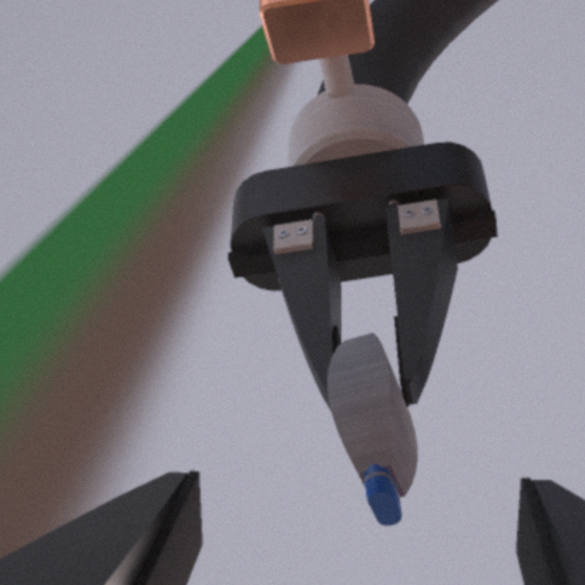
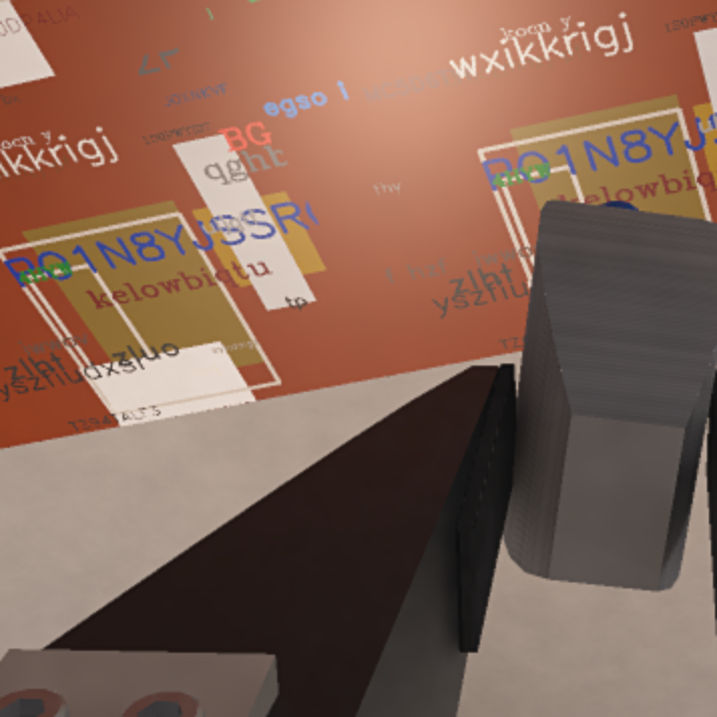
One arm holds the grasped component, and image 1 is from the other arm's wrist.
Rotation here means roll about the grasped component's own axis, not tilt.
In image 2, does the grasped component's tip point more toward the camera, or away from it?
Away
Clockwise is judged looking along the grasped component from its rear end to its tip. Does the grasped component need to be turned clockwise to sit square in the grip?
No
